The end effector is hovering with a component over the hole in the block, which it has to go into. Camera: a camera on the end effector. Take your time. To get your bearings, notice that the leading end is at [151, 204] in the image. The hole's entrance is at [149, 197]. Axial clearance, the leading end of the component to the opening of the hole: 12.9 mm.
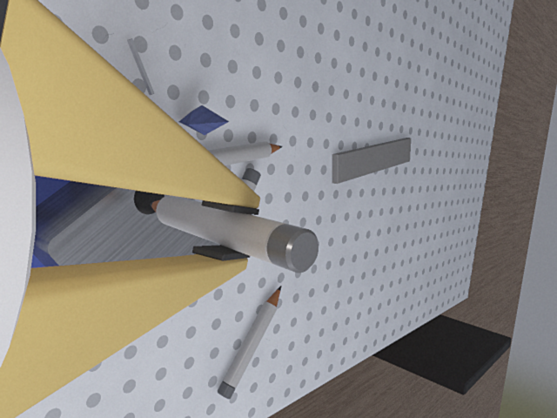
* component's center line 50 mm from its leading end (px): [205, 220]
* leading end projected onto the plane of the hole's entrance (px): [137, 200]
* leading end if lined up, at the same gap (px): [163, 201]
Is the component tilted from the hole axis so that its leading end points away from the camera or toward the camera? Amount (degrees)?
away, 8 degrees
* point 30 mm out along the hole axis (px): [184, 206]
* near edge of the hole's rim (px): [134, 193]
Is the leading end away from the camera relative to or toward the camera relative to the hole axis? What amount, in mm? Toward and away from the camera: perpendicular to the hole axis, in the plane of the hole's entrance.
toward, 6 mm
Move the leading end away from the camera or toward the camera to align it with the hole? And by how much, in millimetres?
away, 6 mm
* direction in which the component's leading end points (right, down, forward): [-0.64, -0.14, 0.75]
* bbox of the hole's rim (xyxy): [133, 180, 164, 214]
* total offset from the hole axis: 7 mm
